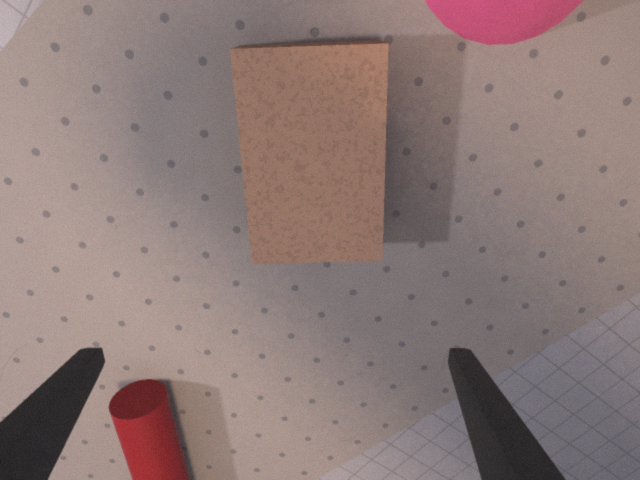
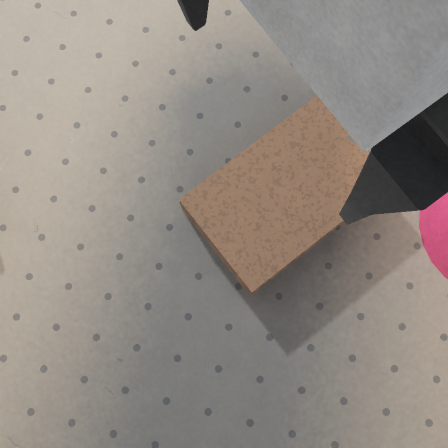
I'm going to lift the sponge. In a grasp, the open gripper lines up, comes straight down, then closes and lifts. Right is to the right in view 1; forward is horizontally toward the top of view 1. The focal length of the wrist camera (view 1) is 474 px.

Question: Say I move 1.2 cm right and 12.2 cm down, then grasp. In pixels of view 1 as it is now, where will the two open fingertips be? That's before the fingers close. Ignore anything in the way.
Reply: [240, 183] and [410, 183]

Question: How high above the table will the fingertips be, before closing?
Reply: 0.8 cm

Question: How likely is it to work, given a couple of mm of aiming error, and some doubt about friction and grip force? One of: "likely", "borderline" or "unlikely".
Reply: likely

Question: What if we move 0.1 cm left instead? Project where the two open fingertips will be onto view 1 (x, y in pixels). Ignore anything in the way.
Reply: [98, 354] and [442, 355]
